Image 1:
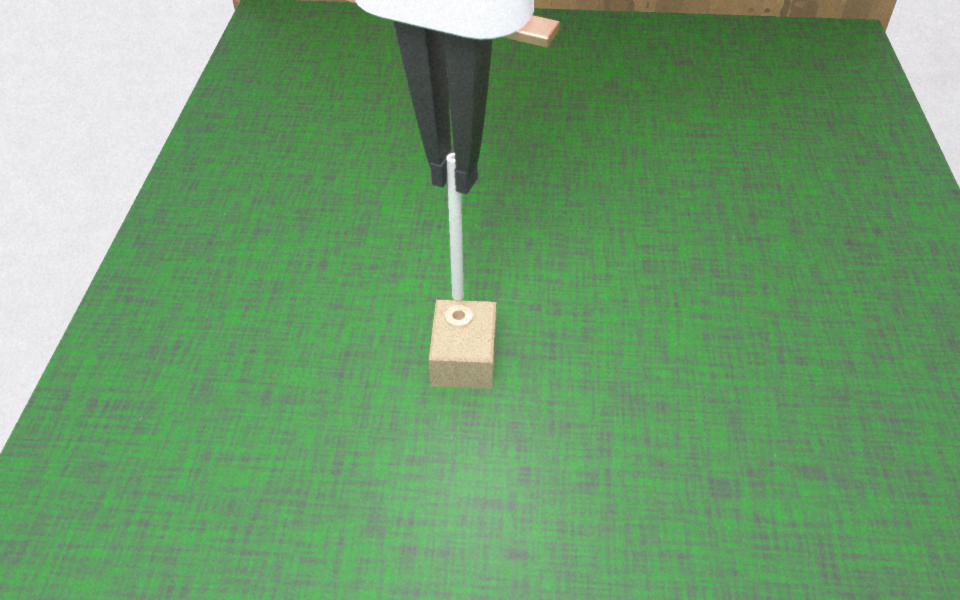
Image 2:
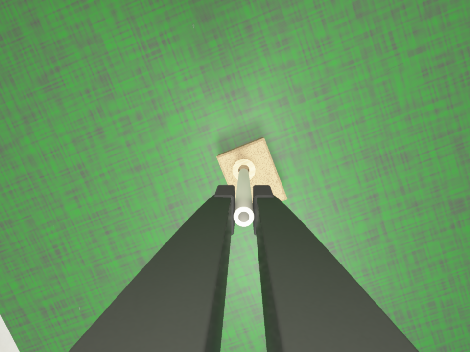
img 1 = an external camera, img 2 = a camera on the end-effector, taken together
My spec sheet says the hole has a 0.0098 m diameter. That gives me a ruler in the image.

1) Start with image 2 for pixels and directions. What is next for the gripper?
It's lined up and straight, so slide it straight in.
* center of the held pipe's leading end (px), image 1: (458, 296)
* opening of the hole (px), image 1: (458, 315)
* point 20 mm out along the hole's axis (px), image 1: (458, 296)
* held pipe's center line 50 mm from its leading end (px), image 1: (456, 244)
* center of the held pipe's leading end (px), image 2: (243, 173)
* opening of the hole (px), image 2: (243, 170)
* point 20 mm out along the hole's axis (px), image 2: (243, 173)
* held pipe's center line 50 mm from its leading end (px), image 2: (243, 184)
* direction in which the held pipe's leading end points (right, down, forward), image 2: [0.03, -0.15, 0.99]
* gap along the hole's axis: 0.0203 m
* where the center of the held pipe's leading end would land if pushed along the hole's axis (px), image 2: (243, 170)
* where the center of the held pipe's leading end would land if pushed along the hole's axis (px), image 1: (458, 315)

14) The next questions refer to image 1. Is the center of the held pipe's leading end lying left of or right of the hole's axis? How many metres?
left, 0.0002 m

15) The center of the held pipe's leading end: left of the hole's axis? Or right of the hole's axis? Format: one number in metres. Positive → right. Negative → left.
-0.0002

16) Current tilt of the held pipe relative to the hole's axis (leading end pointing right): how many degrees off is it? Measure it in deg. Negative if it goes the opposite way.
0
